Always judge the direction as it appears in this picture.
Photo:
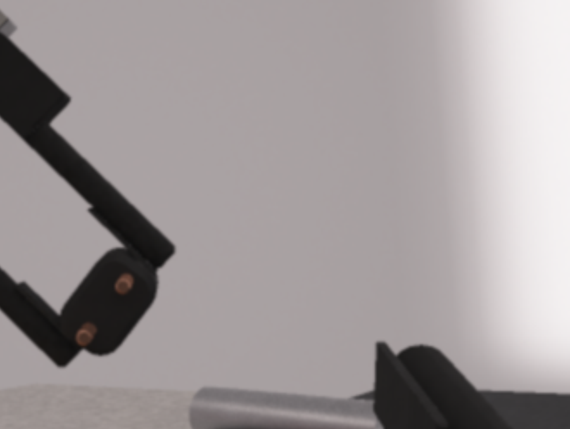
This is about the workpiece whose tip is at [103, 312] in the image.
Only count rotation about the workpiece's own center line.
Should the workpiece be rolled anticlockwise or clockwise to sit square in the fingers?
Clockwise

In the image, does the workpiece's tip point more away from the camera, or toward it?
Toward
